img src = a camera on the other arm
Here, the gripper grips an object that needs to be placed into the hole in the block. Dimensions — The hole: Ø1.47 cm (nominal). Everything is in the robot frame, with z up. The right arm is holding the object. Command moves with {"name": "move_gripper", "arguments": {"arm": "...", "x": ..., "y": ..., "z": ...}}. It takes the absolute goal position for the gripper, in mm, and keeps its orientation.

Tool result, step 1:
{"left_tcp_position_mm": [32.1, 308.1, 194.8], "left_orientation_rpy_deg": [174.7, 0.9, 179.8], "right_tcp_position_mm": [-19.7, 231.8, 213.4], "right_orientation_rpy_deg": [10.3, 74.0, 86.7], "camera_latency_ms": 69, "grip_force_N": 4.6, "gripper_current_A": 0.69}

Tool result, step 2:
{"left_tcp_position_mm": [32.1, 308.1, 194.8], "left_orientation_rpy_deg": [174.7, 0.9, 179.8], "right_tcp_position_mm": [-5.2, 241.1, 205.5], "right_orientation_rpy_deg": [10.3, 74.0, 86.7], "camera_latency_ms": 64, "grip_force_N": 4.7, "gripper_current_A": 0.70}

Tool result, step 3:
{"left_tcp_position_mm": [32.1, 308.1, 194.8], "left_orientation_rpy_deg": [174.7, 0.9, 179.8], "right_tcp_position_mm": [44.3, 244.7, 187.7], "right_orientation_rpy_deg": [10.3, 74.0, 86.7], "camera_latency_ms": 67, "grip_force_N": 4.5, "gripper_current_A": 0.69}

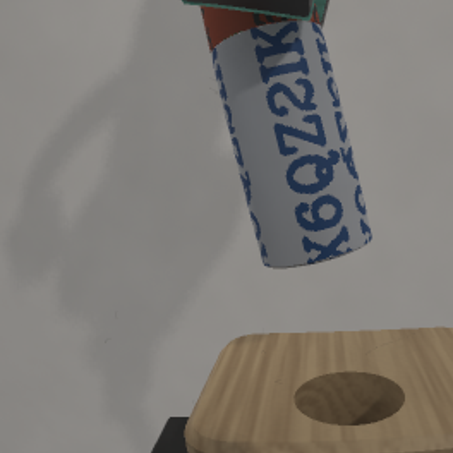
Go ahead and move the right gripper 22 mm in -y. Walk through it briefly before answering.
Now at [44.3, 244.7, 187.7]
Move by [0.0, -22.0, 0.0]
x: 44.3 + 0.0 = 44.3
y: 244.7 - 22.0 = 222.7
z: 187.7 + 0.0 = 187.7
=> {"name": "move_gripper", "arguments": {"arm": "right", "x": 44.3, "y": 222.7, "z": 187.7}}
